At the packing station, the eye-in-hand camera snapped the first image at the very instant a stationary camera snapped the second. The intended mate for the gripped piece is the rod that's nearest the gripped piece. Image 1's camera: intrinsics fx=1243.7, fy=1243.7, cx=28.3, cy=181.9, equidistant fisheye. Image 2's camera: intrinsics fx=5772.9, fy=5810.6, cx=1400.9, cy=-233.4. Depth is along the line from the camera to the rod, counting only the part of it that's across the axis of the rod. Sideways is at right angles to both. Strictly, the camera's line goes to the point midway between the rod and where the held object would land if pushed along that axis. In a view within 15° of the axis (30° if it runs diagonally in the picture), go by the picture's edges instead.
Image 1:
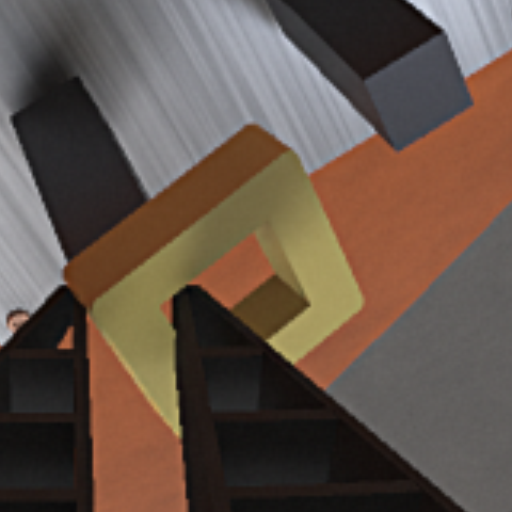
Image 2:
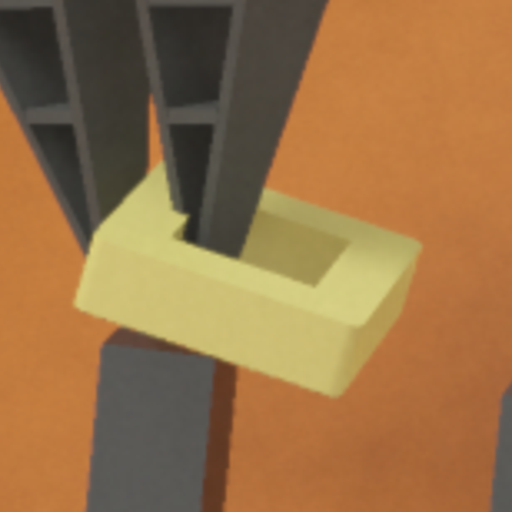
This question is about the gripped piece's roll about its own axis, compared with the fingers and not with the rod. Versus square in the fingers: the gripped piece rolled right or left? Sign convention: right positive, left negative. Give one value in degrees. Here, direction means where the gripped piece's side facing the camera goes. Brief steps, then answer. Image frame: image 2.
Across its leading end, its midline runs from (109, 265) to (371, 354)
Square in the fingers, that would run from (144, 250) to (339, 371)
So it's rolled about 29° right
Answer: 29
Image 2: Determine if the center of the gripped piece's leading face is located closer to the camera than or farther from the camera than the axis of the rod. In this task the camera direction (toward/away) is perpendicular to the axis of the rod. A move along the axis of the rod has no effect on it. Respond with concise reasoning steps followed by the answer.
Image 2: leading end at (240, 310), rod at (172, 337)
Image 1: leading end at (203, 272), rod at (131, 268)
Let g be the gap along the axis, d the offset away from image 2's camera, and s the offset to the right in image 2
s ≈ 7.3 mm
In image 2 it looks 3.6 mm out along the axis: 0.97 g + 0.25 d = 3.6
In image 1 it looks 4.5 mm out along the axis: 0.59 g - 0.77 d - 0.26 s = 4.5
Solving: g = 4.9 mm, d = -4.6 mm
Answer: closer
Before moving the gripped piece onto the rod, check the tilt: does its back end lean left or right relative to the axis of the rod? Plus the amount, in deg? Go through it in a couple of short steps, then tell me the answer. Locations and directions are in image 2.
Leading end at (240, 310)
10 mm back along its center line: (264, 229)
If it were straight, that would be at (249, 223)
The difference has a component of 16.2 px right
At about 9.03 px/mm, that's 16.2 / 9.03 = 1.8 mm
Its back end leans asin(1.8 / 10) = 10° that way, so its leading end points left
Answer: right, 10°
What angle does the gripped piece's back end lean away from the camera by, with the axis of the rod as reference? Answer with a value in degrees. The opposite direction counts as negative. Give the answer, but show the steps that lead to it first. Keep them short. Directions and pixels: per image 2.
If it were straight, the gripped piece would be seen about 76° from end-on
It's seen about 68° from end-on
Its back end leans 76 - 68 = 8° closer to the camera, so its leading end points farther from the camera
Answer: -8
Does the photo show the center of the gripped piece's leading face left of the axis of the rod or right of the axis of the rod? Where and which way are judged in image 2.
right
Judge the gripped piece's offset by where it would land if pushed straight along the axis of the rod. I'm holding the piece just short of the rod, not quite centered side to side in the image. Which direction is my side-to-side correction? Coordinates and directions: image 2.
Leftward.
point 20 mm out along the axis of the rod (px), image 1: (172, 357)
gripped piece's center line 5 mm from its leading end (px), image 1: (223, 291)
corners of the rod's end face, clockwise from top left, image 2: (100, 343), (129, 317), (241, 331), (215, 357)
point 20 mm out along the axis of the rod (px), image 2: (188, 164)
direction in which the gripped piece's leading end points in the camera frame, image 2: [-0.32, 0.92, 0.23]
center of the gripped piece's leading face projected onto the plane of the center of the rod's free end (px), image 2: (236, 352)
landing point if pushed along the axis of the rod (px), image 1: (192, 252)
